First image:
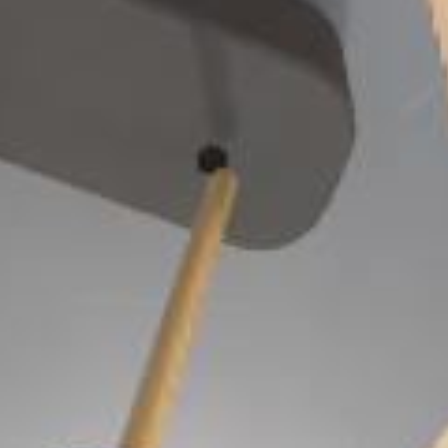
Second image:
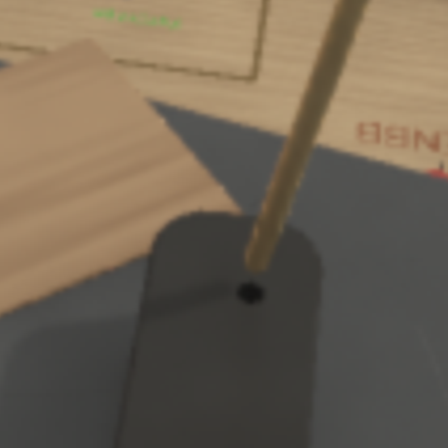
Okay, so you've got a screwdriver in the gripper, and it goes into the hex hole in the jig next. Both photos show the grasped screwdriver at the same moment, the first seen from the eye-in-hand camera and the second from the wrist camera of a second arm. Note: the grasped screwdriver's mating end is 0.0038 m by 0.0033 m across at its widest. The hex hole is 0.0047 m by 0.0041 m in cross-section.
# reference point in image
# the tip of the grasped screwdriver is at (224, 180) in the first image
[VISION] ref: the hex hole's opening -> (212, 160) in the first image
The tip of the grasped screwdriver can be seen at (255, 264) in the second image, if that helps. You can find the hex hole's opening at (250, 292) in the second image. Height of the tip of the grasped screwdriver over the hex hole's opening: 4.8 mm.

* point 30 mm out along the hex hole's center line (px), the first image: (215, 261)
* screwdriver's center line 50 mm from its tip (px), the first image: (156, 388)
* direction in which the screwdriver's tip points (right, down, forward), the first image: [0.13, -0.67, 0.73]
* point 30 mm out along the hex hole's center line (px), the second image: (270, 153)
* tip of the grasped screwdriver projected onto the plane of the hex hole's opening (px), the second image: (252, 285)
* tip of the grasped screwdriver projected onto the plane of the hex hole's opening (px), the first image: (223, 165)

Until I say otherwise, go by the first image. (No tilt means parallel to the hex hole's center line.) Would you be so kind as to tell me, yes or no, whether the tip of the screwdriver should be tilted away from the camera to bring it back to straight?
Yes

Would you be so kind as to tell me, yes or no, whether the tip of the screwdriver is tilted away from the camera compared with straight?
No

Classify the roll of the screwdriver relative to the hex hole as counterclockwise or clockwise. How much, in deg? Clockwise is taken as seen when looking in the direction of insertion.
Can't tell exactly from this view: somewhere between 6° counterclockwise and 38° counterclockwise. A closer look or another angle would help.

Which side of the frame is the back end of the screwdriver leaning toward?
Left

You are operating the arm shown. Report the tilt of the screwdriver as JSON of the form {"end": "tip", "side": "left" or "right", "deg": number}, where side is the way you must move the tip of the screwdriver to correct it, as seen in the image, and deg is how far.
{"end": "tip", "side": "left", "deg": 10}

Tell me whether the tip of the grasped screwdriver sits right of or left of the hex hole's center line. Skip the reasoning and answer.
right

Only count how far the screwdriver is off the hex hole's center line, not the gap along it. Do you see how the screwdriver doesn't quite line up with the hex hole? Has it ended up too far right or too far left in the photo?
It's ended up too far right.

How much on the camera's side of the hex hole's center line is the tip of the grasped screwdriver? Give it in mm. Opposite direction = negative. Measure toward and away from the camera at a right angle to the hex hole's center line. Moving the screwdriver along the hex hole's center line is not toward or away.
-1

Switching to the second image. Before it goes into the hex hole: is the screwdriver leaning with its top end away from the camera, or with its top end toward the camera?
toward

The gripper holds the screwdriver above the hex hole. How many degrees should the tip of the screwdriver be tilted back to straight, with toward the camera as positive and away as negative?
+8°
